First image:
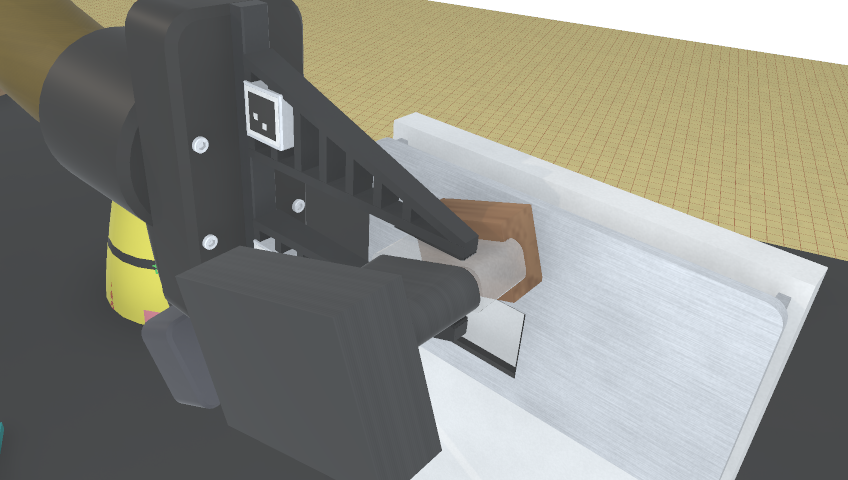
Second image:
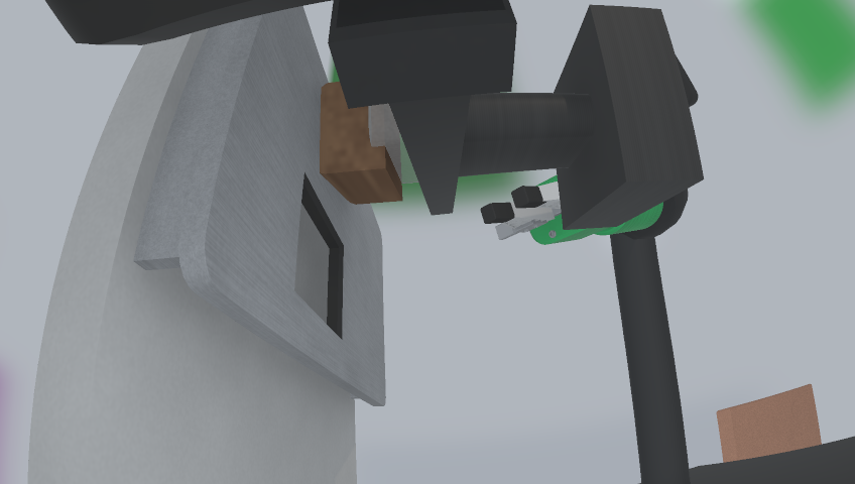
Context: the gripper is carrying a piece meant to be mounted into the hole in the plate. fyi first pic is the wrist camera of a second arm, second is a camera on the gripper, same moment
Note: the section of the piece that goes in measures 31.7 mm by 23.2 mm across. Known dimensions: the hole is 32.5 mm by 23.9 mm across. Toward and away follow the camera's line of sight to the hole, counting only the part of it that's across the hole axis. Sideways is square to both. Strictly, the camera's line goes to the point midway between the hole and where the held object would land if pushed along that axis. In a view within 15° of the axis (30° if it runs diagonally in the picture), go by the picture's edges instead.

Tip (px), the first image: (493, 236)
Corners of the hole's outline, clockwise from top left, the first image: (439, 271), (522, 315), (512, 375), (434, 329)
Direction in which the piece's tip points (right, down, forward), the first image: [0.65, -0.38, 0.65]
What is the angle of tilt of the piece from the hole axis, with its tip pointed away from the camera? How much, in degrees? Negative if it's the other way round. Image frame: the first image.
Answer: -1
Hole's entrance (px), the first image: (475, 322)
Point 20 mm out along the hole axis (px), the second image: (413, 256)
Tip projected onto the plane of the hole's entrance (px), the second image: (334, 149)
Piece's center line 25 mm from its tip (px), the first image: (439, 271)
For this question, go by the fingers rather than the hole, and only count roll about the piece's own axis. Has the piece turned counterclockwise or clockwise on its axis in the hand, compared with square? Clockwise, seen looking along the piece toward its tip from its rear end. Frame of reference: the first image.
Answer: Counterclockwise
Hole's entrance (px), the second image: (323, 263)
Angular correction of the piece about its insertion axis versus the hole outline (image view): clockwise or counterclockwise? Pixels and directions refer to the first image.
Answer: clockwise
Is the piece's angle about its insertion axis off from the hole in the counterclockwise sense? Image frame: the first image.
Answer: Yes.
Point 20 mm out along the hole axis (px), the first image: (435, 352)
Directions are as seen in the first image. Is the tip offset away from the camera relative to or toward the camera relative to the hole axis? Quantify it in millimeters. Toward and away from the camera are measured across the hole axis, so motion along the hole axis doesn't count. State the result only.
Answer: 29 mm toward
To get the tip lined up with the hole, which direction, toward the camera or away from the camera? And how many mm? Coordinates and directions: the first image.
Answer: 29 mm away
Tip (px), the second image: (336, 149)
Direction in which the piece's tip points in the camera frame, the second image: [-1.00, 0.06, 0.06]
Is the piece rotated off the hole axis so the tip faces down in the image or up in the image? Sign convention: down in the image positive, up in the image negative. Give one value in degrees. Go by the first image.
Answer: -1
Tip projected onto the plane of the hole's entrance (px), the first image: (494, 235)
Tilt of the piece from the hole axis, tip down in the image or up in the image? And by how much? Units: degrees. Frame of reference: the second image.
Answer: 1° up
